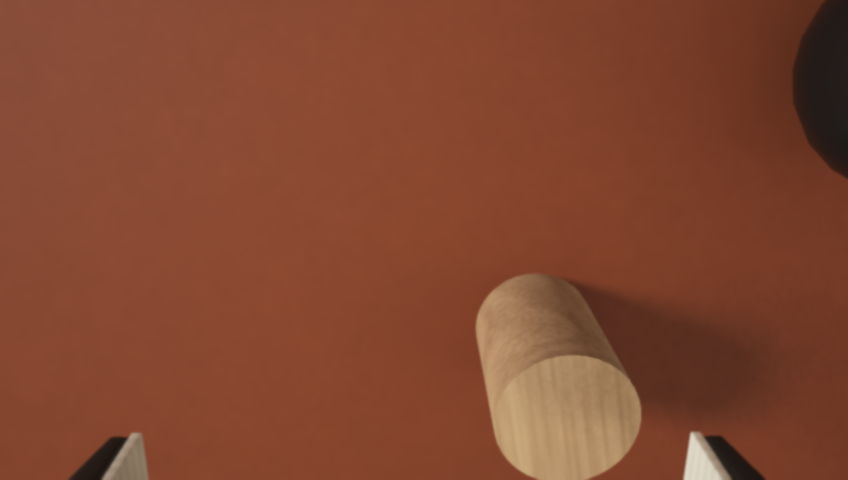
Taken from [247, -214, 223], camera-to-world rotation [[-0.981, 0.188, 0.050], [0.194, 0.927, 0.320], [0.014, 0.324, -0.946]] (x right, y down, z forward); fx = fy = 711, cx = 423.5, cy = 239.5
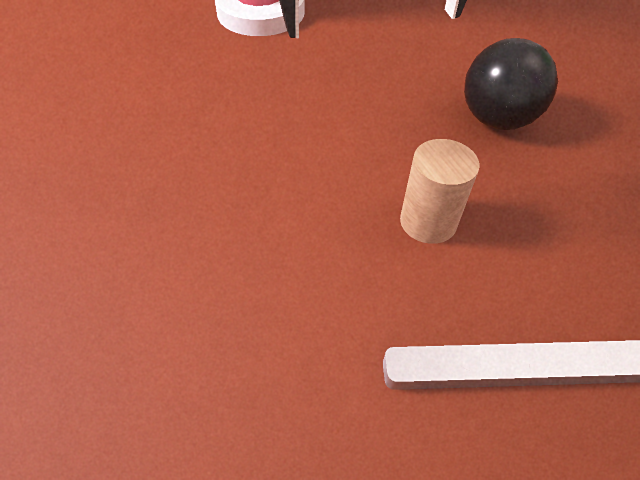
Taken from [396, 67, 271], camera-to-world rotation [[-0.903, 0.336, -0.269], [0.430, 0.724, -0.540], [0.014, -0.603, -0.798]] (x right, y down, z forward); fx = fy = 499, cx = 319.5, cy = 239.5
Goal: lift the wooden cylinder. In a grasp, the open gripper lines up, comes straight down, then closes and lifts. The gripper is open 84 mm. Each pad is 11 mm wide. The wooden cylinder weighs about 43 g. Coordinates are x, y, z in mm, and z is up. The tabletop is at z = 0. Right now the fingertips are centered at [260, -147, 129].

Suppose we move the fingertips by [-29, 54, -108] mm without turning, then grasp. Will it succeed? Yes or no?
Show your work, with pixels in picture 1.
Open fingertips: [408, 377] and [668, 377]
Their height above the table: 22 mm
Way in: clear.
The fingers overlap it by 36 mm from their tips.
Width at the pads: 38 mm
Once gripped, the pads press on it about 5° from head-on.
Weight: about 43 g
Center of mass: [548, 368], 8 mm horizontally from the middle of where it's gripped
The pads can hold that.
Answer: Yes
